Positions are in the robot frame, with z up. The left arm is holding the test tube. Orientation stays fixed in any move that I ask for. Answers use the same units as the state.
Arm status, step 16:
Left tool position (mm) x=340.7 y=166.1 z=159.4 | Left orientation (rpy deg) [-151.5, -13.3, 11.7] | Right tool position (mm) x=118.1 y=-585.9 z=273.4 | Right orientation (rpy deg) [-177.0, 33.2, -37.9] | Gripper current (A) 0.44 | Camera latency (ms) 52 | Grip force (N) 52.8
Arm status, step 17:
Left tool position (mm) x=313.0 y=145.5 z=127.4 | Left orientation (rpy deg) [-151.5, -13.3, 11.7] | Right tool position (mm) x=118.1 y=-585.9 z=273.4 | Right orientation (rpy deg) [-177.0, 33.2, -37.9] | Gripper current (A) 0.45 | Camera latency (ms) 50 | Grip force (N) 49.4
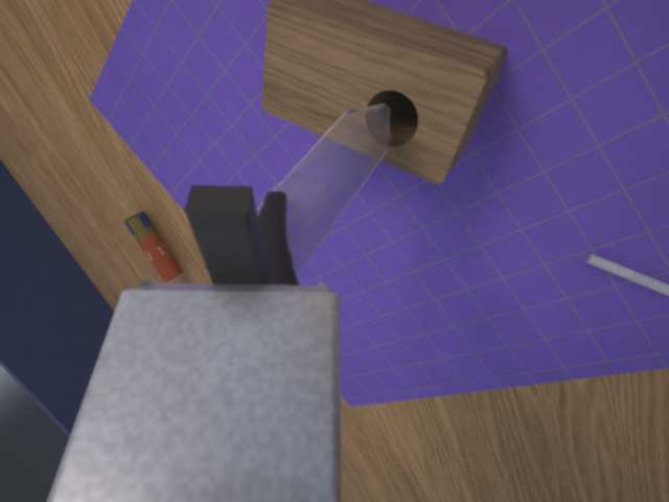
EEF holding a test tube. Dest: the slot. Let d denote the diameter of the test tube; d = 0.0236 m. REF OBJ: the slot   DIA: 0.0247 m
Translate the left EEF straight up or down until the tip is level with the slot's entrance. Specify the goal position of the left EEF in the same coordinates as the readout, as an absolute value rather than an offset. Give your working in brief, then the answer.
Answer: Now at x=313.0 y=145.5 z=127.4
Move by x=0.0 y=0.0 z=-0.8
x: 313.0 + 0.0 = 313.0
y: 145.5 + 0.0 = 145.5
z: 127.4 - 0.8 = 126.6
So: x=313.0 y=145.5 z=126.6

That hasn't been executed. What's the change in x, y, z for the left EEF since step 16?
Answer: x=-27.7 y=-20.6 z=-32.0
